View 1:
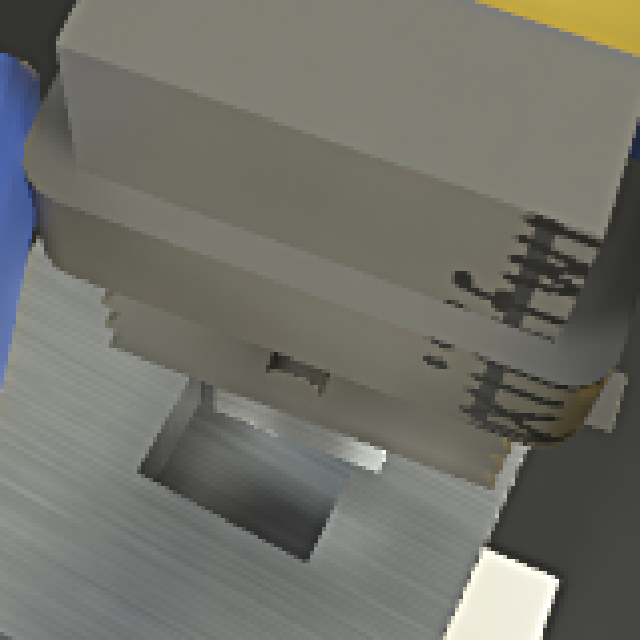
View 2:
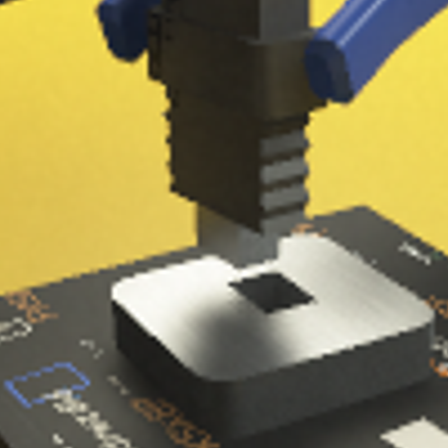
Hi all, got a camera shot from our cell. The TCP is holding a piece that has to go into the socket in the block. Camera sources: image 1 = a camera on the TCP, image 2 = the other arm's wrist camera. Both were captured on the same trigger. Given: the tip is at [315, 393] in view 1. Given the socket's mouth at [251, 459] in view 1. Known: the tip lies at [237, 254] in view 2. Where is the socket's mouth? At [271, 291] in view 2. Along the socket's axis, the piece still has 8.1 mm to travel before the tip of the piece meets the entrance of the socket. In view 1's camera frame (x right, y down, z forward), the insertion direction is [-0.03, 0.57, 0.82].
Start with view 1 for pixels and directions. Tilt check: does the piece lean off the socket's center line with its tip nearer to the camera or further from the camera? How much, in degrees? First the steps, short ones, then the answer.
If it were straight, the piece would be seen about 20° from end-on
It's seen about 17° from end-on
Its upper end leans 20 - 17 = 3° nearer to the camera, so its tip points further from the camera
Answer: 3° further
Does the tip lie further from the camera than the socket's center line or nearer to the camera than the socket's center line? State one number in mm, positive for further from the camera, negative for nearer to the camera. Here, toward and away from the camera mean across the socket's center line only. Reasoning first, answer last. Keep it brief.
View 1: tip at [315, 393], socket at [251, 459]
View 2: tip at [237, 254], socket at [271, 291]
Let g be the gap along the axis, d the offset away from view 1's camera, and s the offset to the right in view 1
s ≈ 5.5 mm
In view 1 it looks 5.4 mm out along the axis: 0.31 g + 0.95 d - 0.05 s = 5.4
In view 2 it looks 7.6 mm out along the axis: 0.9 g - 0.35 d + 0.26 s = 7.6
Solving: g = 8.1 mm, d = 3.3 mm
Answer: +3.3
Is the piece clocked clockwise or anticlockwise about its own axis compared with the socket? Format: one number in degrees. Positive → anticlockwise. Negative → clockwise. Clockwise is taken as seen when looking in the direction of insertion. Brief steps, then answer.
Across its tip, its midline runs from [239, 364] to [392, 422]
Matched to the socket, that would run from [243, 355] to [388, 431]
So it's rolled about 7° anticlockwise
Answer: +7
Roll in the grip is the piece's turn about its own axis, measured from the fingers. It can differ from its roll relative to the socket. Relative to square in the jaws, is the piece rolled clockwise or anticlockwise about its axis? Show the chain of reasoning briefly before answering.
Across its tip, its midline runs from [239, 364] to [392, 422]
Square in the fingers, that would run from [233, 391] to [397, 395]
So it's rolled about 19° clockwise
Answer: clockwise
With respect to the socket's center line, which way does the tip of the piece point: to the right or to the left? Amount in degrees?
1° left
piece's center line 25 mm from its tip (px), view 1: [327, 292]
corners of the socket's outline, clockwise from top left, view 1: [199, 361], [364, 446], [306, 563], [136, 472]
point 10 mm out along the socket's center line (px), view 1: [250, 421]
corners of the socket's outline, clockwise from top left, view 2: [225, 282], [276, 269], [318, 300], [266, 315]
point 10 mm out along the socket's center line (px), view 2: [270, 245]
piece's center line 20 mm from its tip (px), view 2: [235, 156]
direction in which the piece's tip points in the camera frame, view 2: [-0.04, 0.89, 0.46]
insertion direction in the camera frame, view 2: [-0.02, 0.87, 0.50]
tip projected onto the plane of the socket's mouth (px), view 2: [239, 291]
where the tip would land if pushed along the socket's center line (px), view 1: [313, 424]
